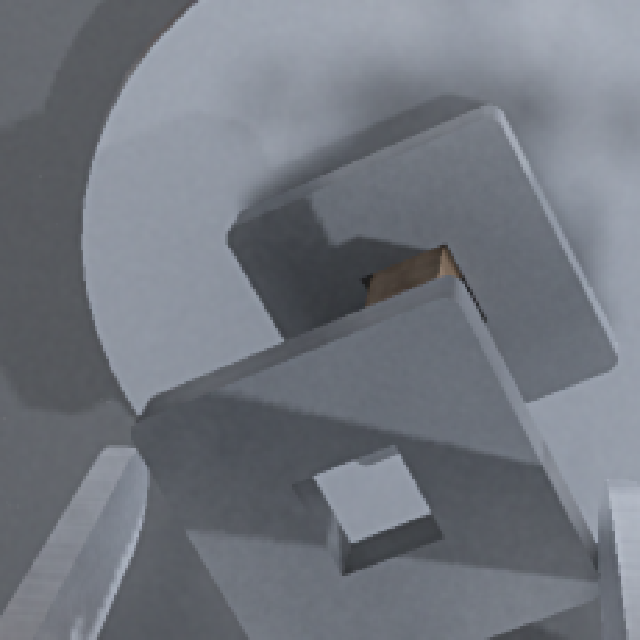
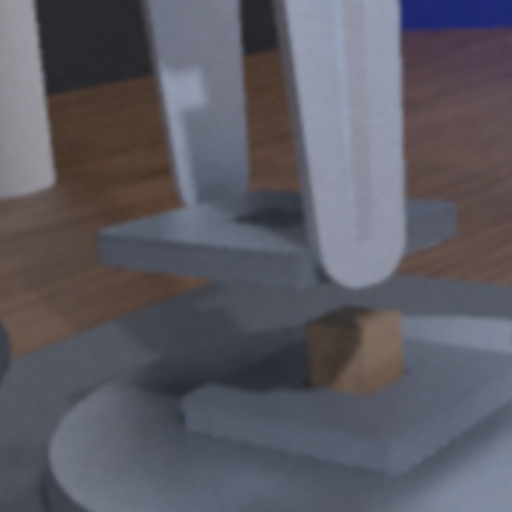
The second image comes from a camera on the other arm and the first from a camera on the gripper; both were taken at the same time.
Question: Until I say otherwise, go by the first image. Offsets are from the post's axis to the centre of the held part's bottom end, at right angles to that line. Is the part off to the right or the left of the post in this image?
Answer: The left

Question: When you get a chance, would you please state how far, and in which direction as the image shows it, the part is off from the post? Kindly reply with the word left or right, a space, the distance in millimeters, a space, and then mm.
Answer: left 2 mm

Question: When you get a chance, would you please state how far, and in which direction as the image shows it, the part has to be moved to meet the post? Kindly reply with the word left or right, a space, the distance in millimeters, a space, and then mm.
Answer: right 2 mm

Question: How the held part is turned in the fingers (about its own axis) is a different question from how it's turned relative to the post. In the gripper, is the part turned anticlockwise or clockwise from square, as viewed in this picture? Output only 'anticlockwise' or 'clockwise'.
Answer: anticlockwise

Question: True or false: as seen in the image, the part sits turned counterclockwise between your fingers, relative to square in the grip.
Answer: True

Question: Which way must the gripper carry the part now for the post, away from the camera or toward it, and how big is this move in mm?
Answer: Toward the camera, 12 mm.

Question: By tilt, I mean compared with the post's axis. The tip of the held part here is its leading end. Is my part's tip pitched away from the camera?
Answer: Yes.
